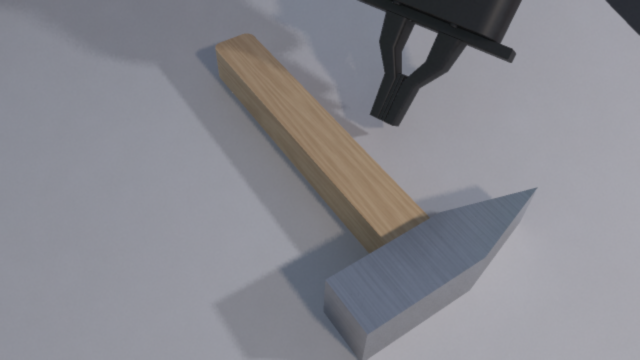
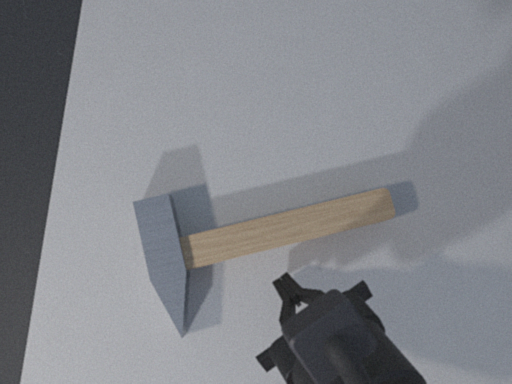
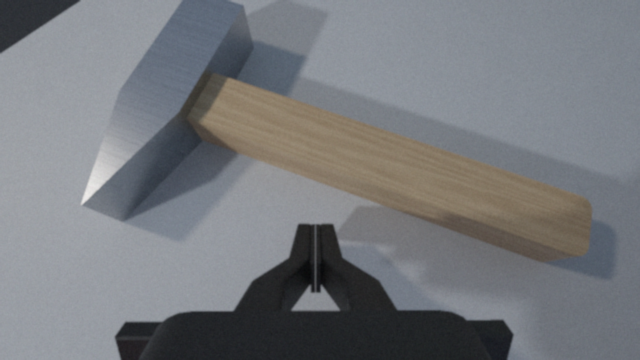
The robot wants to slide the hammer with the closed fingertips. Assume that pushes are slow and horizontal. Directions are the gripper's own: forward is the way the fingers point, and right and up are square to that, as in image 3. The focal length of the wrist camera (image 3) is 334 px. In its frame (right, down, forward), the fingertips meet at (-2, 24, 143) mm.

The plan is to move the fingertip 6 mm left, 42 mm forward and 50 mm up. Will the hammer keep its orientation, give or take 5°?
No.

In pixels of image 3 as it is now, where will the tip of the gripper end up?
(303, 105)

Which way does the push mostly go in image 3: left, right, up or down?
up

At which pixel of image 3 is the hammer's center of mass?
(199, 94)

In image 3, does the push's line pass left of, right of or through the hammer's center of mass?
Right of it
